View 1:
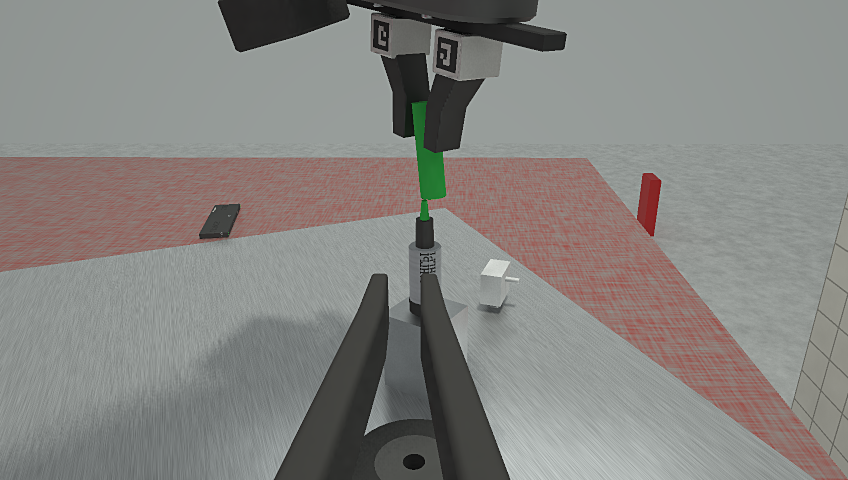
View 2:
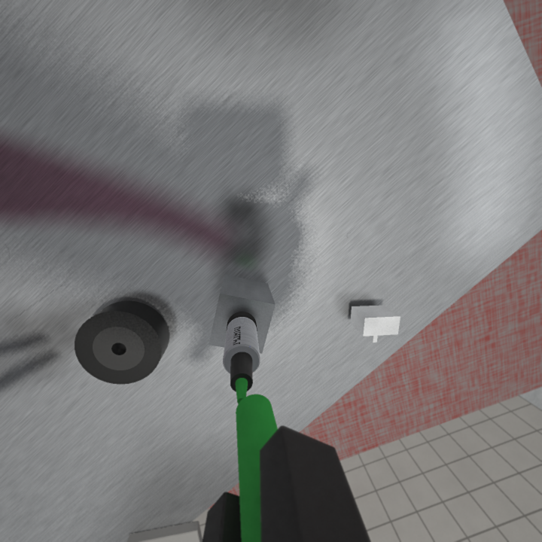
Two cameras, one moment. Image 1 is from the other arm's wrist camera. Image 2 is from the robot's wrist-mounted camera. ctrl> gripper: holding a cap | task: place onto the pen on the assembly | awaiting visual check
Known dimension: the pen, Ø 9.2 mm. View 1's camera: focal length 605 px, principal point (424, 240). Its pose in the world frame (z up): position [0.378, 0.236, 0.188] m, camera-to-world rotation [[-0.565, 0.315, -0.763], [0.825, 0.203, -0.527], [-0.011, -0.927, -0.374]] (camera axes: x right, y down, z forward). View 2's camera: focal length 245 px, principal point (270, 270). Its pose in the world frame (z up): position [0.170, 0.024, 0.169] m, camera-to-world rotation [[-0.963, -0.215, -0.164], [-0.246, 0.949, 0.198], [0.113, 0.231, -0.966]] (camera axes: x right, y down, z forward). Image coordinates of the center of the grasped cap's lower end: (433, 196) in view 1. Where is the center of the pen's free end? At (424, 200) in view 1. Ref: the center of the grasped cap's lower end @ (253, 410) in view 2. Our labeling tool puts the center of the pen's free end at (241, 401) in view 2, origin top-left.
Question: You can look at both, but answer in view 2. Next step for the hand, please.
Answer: Swing the cap's back end 3 degrees to the left and 6 degrees away from the viewer, pivoting on its leading end. Shift the cap 4.1 mm to the left and 3.2 mm toward the viewer. Then slide it straight on.
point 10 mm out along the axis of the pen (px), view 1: (424, 179)
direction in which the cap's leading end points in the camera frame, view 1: [0.09, 0.95, 0.28]
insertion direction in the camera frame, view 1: [0.01, 0.93, 0.37]
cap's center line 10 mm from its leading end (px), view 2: (257, 433)
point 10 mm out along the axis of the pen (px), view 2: (241, 427)
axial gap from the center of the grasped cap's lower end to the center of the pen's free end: 0.9 mm
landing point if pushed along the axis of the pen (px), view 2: (253, 408)
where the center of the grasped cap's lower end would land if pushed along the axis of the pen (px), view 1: (433, 198)
